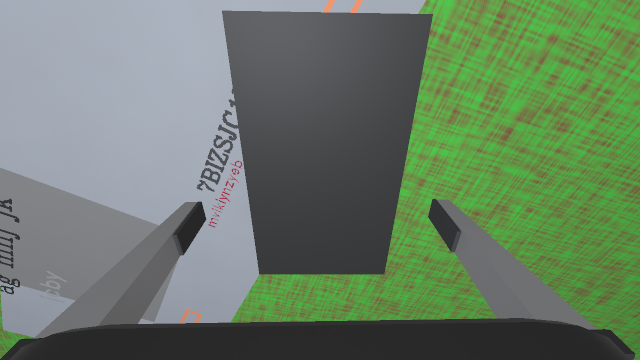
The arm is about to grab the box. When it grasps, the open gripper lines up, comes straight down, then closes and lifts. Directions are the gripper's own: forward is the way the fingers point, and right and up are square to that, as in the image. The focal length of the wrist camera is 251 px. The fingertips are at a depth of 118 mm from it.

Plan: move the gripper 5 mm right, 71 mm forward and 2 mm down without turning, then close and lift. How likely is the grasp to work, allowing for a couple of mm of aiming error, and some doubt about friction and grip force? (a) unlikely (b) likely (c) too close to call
b
